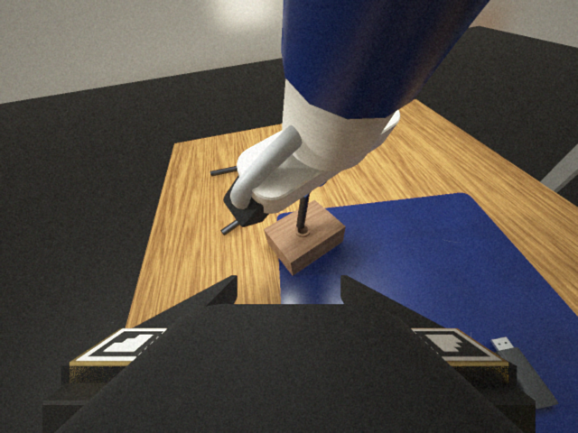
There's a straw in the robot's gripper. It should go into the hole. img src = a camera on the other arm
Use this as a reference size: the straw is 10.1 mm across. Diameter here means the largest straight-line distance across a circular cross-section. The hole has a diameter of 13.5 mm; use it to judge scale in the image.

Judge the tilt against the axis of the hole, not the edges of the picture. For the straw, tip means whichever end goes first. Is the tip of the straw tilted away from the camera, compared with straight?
No
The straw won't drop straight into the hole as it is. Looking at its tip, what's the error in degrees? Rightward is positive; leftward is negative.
-9°
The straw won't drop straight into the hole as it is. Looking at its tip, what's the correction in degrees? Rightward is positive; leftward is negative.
+9°
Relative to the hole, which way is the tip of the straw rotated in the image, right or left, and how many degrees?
Left, 9 degrees
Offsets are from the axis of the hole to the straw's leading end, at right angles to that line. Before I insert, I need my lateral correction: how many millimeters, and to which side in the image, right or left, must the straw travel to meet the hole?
3 mm, right
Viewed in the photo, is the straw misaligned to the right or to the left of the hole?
Left
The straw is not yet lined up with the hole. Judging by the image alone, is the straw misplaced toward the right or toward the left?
Toward the left
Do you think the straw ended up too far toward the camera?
No
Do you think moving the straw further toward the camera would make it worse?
No
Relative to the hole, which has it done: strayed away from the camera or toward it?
away
